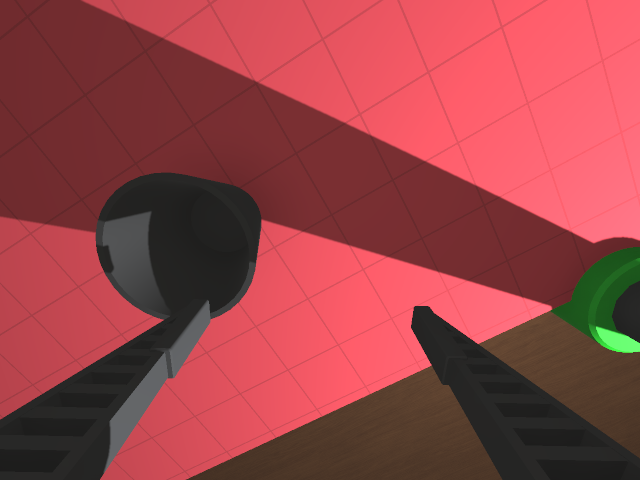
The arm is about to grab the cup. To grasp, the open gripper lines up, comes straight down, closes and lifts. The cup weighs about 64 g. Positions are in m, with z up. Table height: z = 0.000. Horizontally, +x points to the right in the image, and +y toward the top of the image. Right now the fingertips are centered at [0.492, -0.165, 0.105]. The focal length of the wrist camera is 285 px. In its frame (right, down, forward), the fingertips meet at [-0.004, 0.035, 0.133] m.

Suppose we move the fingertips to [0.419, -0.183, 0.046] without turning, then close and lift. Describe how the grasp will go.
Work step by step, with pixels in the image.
Open fingertips: [136, 290] and [275, 294]
Their height above the table: 0.046 m
Way in: clear.
The fingers overlap it by 0.035 m from their tips.
They meet a corner or a slope.
That's too steep for friction to hold.
Answer: It slips out as the fingers close.

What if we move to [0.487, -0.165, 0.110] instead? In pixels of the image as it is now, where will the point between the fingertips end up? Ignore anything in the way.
[300, 320]

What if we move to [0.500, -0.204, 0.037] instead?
[324, 312]
